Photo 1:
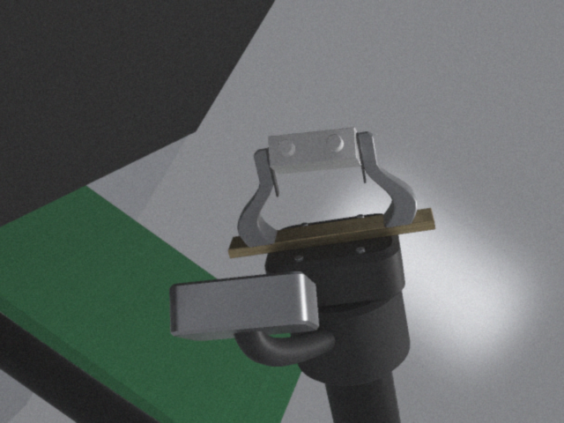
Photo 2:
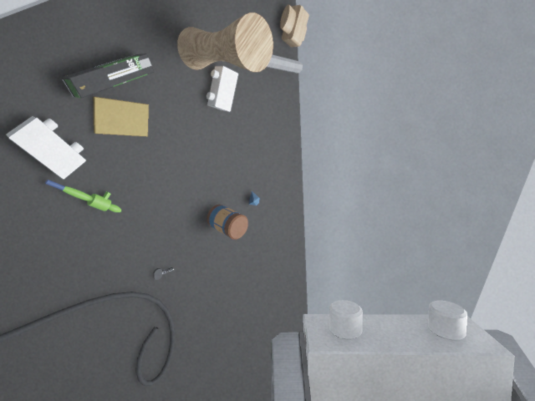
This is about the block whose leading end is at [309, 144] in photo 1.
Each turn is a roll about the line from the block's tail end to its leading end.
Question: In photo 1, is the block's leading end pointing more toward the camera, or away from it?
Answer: toward
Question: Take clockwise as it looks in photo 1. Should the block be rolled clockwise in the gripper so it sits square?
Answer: no
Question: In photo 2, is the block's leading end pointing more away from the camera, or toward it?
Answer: toward
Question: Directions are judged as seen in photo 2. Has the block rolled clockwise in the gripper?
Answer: yes
